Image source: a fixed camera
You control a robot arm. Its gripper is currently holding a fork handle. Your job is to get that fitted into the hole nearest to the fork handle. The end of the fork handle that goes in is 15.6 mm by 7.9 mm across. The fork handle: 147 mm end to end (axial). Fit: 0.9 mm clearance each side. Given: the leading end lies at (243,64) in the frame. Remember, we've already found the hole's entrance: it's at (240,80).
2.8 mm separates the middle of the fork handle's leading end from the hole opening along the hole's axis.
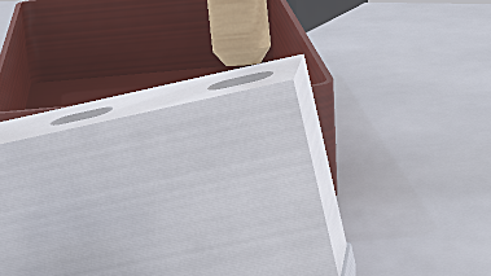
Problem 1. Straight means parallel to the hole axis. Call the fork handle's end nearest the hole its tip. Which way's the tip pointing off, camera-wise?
Toward the camera.
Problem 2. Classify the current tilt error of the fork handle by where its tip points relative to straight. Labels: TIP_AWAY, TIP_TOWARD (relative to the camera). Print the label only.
TIP_TOWARD
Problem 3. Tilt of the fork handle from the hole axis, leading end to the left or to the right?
left
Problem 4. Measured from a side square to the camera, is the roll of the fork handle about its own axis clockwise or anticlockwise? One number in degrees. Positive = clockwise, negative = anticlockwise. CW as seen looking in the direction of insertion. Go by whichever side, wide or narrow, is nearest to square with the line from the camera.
+25
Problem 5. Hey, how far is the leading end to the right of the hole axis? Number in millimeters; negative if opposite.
+2
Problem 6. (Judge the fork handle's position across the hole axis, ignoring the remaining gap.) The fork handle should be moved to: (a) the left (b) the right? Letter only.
a
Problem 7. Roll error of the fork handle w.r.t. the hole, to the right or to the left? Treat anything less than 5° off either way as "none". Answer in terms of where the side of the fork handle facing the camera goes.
left
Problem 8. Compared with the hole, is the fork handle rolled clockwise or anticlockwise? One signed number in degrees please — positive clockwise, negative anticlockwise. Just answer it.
+16
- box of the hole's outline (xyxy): [207, 71, 273, 89]
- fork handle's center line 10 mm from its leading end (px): (239,24)
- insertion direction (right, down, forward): [0.25, 0.90, 0.35]
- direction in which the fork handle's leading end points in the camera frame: [0.12, 0.95, 0.28]
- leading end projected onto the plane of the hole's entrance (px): (245,74)
